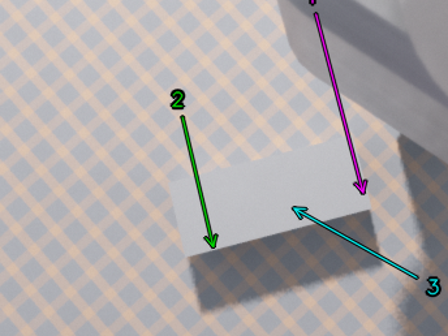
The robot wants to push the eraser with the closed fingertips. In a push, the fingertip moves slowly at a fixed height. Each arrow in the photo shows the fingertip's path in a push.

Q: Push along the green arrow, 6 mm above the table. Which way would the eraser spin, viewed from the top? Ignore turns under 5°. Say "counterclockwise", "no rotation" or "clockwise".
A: counterclockwise

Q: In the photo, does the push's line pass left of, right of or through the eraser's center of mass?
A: Left of it

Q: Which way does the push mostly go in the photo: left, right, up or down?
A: down

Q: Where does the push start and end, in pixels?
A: From [182, 116] to [213, 246]
